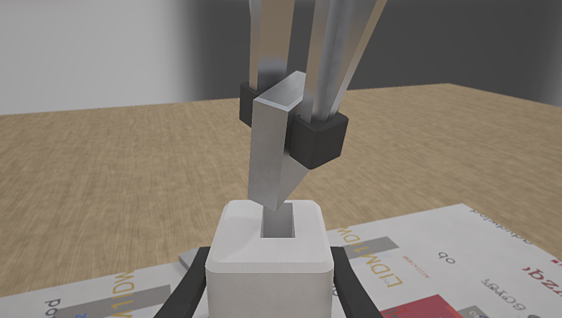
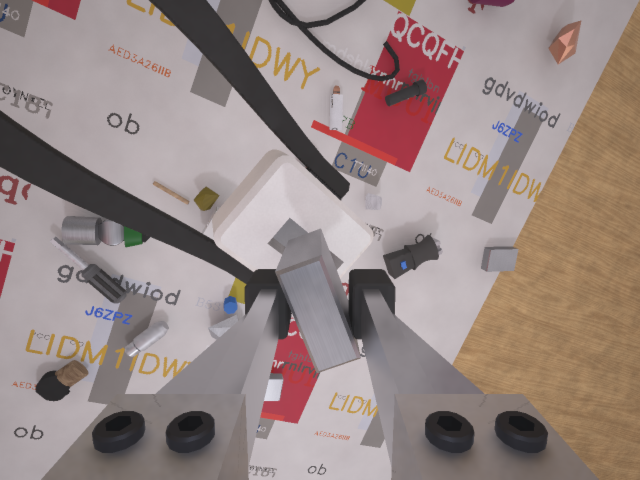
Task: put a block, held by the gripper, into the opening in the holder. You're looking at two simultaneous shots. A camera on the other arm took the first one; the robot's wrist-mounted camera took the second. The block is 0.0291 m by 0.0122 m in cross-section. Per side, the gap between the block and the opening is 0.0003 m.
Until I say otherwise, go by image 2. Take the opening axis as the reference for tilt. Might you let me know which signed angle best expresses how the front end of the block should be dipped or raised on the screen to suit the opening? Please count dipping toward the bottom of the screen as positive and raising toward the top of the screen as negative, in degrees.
-8°
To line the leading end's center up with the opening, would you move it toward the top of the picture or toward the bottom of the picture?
Up
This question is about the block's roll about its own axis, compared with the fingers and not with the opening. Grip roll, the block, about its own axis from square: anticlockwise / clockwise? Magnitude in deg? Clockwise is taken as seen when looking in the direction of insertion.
Anticlockwise, 21°
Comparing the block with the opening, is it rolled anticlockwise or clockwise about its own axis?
Clockwise
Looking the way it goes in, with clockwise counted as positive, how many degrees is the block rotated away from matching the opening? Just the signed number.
+28
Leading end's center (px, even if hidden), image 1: [280, 185]
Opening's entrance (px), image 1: [277, 218]
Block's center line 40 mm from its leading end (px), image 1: [291, 93]
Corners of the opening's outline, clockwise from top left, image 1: [263, 202], [292, 202], [295, 237], [259, 237]
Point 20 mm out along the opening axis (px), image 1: [277, 171]
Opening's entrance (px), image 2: [307, 253]
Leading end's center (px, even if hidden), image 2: [319, 271]
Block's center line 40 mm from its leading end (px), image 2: [319, 314]
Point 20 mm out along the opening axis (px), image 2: [322, 273]
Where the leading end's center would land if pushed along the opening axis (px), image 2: [309, 258]
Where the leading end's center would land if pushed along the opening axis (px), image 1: [280, 216]
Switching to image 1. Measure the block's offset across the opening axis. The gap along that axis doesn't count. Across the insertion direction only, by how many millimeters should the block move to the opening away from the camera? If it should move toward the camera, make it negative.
-2.2 mm
